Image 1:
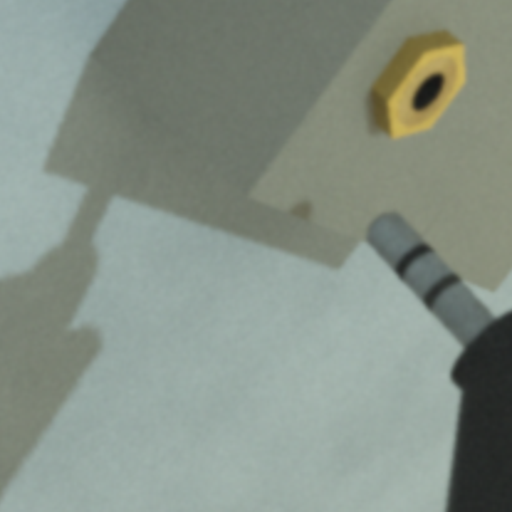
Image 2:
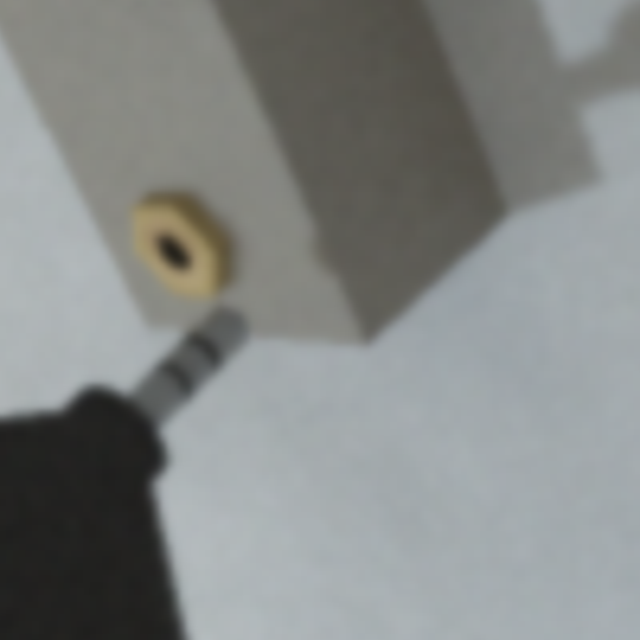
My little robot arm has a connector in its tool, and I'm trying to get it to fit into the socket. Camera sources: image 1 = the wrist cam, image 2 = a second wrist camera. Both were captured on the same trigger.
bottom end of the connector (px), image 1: (379, 223)
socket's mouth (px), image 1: (427, 91)
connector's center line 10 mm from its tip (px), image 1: (458, 309)
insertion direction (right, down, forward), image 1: [-0.72, -0.64, 0.26]
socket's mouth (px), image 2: (173, 252)
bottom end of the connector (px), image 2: (235, 321)
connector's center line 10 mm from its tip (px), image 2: (154, 399)
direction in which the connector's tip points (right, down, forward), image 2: [0.63, -0.66, 0.41]
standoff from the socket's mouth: 5.0 mm
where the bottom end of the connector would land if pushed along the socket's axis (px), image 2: (277, 284)
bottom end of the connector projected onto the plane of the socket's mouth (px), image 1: (337, 186)
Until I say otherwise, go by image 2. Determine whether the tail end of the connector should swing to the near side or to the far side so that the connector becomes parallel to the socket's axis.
far side
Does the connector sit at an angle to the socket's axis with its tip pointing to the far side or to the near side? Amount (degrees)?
5° to the far side
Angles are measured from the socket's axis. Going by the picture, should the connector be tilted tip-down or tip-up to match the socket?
tip-down
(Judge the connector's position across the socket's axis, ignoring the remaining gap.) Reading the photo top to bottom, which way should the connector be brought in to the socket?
Toward the top
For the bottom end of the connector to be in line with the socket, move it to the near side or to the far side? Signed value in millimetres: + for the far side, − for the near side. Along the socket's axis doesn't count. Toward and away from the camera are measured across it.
8.2
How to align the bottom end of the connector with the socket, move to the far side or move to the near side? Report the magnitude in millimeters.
8.2 mm to the far side
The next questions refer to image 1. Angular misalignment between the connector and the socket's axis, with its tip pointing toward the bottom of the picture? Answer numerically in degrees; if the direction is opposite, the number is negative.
-6
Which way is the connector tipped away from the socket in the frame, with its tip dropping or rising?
rising
